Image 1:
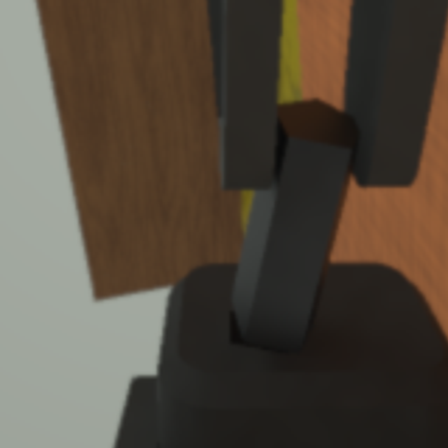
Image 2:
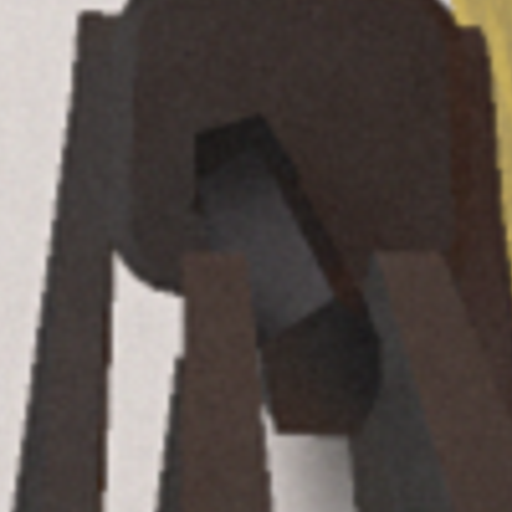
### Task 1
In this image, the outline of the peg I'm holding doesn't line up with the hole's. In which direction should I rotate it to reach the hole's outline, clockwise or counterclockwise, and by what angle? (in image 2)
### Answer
Clockwise, 13°.
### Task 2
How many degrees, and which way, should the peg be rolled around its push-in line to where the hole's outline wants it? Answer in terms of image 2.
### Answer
13° clockwise.
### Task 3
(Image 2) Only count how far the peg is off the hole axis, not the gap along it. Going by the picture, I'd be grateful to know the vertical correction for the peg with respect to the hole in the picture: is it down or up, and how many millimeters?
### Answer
Up, 2.1 mm
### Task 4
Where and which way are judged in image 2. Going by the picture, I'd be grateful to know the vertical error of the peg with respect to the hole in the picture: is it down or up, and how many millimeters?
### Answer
Down, 2.1 mm
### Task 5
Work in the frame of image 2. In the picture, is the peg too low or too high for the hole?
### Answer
It's too low in the picture.
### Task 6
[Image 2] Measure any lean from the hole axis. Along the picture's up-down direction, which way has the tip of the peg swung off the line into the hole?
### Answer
Upward
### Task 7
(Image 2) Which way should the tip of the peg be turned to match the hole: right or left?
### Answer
Right
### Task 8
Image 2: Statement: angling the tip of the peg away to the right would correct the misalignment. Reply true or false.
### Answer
true
